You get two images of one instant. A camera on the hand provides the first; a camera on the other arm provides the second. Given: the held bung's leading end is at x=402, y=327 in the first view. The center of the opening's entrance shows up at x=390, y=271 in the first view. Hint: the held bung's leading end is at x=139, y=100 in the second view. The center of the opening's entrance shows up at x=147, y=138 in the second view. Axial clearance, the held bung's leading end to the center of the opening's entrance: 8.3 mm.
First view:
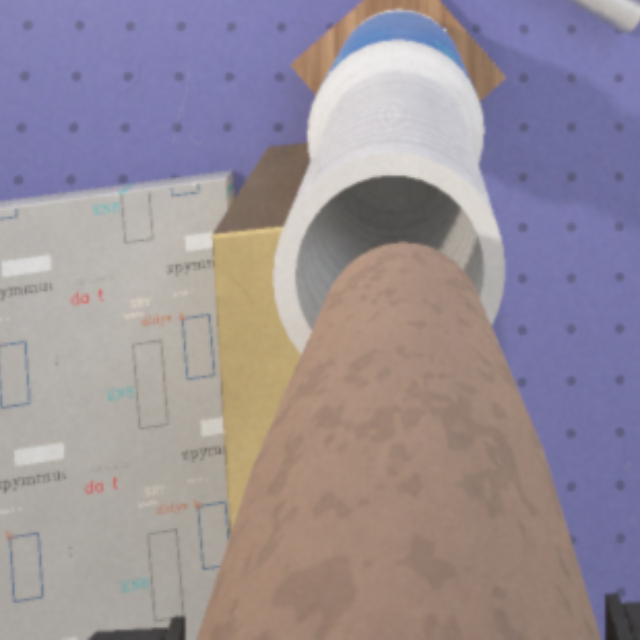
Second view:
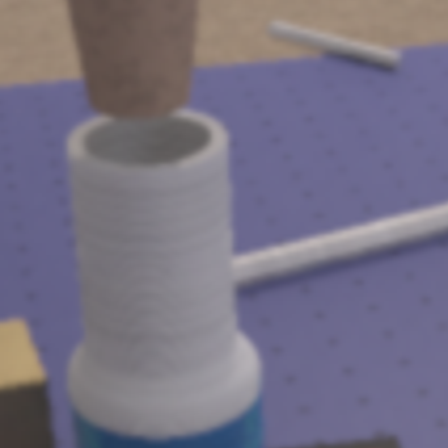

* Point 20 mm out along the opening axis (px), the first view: x=384, y=404
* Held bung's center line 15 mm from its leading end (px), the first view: x=401, y=451
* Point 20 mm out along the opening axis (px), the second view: x=141, y=35
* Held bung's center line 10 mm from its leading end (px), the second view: x=136, y=48
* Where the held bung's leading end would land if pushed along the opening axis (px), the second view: x=141, y=142
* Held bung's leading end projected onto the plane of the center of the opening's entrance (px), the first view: x=402, y=281
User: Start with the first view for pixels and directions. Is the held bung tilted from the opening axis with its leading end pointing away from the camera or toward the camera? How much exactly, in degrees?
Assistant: 0 deg
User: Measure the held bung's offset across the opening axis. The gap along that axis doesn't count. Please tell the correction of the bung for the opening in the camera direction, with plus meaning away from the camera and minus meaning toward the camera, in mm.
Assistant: -1 mm
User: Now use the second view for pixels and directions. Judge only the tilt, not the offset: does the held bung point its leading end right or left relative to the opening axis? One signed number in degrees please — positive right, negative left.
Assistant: 0
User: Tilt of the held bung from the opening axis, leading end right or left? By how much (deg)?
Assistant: 0 deg
